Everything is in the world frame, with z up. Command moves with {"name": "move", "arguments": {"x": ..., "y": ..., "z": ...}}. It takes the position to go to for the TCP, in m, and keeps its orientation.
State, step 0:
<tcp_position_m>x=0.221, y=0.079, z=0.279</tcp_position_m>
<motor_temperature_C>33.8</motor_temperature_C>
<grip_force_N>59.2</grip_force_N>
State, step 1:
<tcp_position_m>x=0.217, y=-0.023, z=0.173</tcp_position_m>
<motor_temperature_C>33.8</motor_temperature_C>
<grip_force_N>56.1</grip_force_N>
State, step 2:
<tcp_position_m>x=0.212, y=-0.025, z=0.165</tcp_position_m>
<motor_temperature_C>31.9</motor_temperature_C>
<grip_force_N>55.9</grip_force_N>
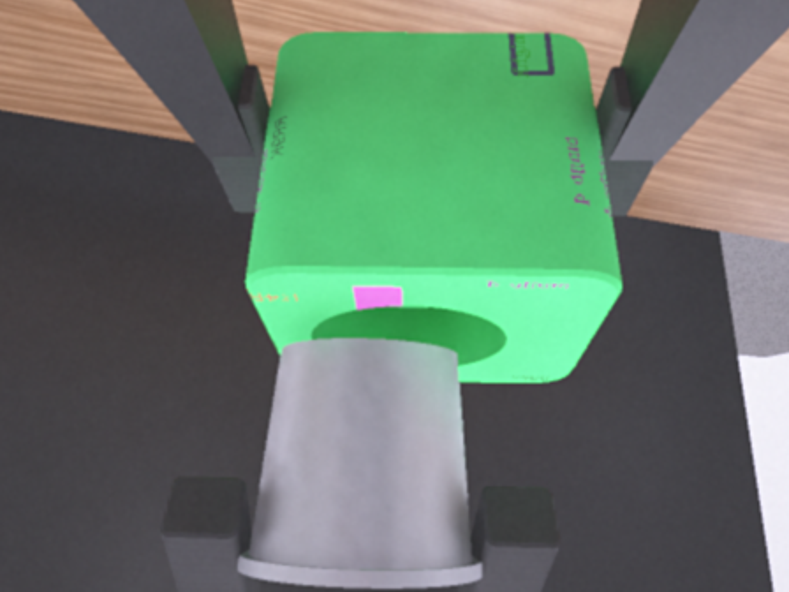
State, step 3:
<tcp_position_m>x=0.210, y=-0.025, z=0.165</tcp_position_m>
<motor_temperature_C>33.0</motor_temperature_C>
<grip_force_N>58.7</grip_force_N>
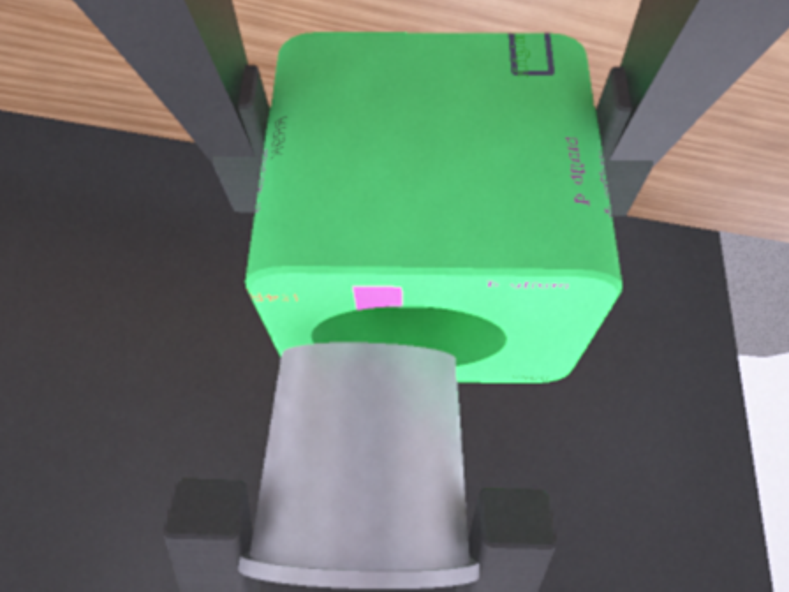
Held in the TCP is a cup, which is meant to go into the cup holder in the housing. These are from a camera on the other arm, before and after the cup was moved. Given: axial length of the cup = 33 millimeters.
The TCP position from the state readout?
x=0.210, y=-0.025, z=0.165
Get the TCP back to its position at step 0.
{"name": "move", "arguments": {"x": 0.221, "y": 0.079, "z": 0.279}}
